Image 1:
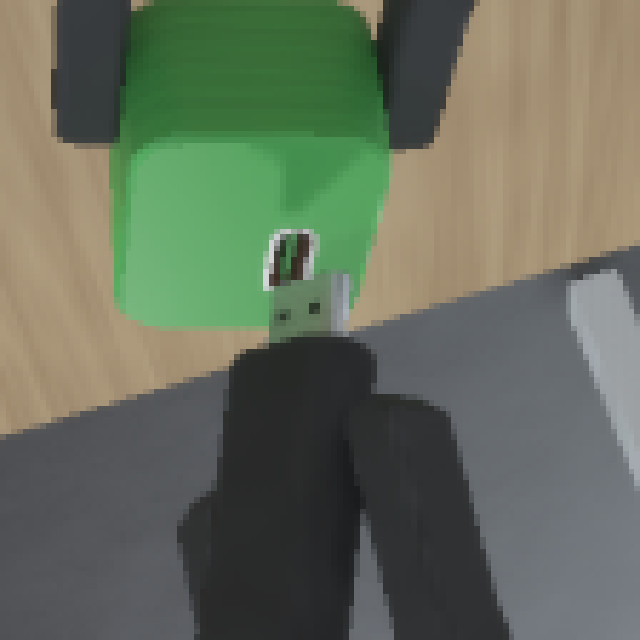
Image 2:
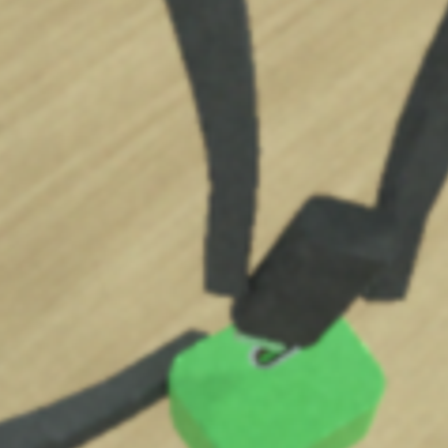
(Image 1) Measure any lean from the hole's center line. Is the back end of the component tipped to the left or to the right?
left
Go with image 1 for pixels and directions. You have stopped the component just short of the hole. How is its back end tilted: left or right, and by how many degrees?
Left, 11°
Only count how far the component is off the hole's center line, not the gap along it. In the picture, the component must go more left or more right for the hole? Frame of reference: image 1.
More left
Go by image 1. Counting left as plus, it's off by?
-2 mm
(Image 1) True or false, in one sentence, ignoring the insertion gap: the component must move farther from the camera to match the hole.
True, it must move farther from the camera.
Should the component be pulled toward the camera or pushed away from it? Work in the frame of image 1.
pushed
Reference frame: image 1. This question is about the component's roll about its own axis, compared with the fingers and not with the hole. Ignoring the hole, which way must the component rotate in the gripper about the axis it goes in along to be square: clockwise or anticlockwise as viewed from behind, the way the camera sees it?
anticlockwise
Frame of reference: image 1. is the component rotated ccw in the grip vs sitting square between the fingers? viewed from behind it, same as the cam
no
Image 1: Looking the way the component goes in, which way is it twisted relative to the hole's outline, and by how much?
Clockwise, 41°
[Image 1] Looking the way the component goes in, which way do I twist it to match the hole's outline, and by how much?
Counterclockwise, 41°
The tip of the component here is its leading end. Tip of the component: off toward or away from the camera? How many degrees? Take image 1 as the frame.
Toward, 10°
